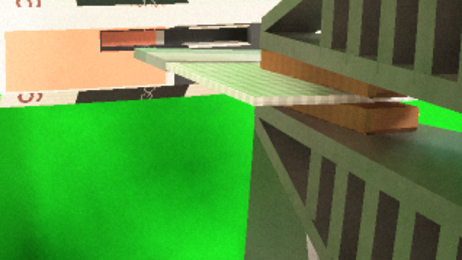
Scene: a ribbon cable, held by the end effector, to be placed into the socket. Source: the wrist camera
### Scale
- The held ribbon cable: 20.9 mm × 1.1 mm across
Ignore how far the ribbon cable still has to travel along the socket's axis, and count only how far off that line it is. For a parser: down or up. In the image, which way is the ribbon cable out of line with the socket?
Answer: down
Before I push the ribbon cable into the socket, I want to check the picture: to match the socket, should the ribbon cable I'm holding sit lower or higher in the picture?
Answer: higher
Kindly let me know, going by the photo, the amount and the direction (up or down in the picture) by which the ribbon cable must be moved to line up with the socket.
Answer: Up, 1 mm
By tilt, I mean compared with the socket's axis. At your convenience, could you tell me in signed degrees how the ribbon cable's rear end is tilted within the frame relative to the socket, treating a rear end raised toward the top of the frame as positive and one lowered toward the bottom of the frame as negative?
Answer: -2°
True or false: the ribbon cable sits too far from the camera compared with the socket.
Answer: False
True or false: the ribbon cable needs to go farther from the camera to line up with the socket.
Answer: True
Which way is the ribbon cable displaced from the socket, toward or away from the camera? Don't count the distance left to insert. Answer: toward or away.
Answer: toward
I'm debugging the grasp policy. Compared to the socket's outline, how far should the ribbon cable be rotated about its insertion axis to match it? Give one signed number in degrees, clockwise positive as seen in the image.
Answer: -4°
